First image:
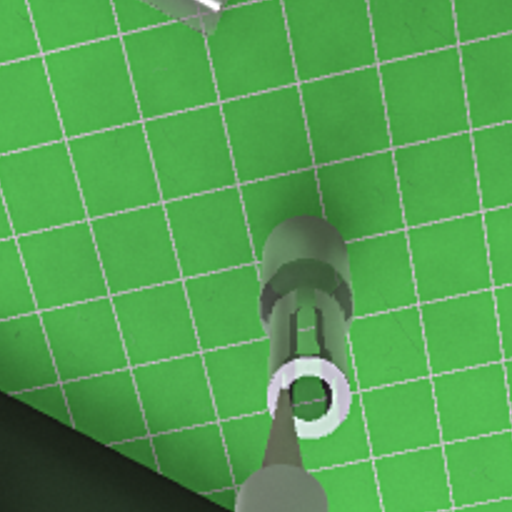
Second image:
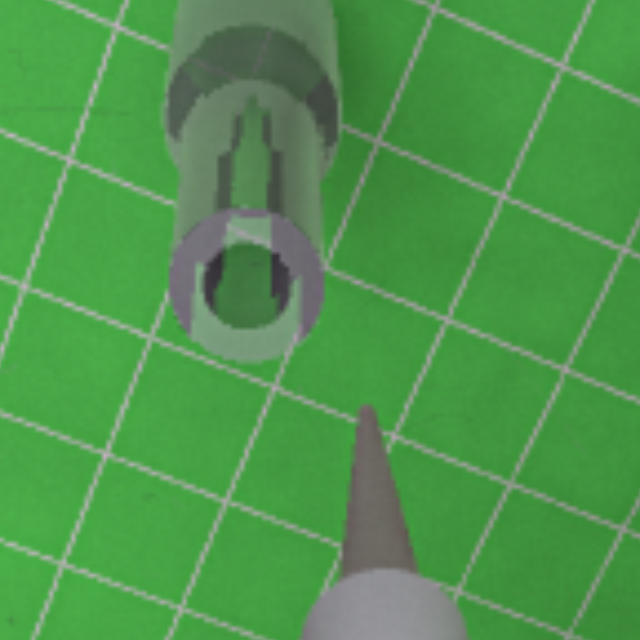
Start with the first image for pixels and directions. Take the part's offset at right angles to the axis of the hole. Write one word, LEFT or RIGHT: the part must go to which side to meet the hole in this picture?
RIGHT
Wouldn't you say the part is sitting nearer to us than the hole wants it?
Yes
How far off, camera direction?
9.4 mm too close to the camera.
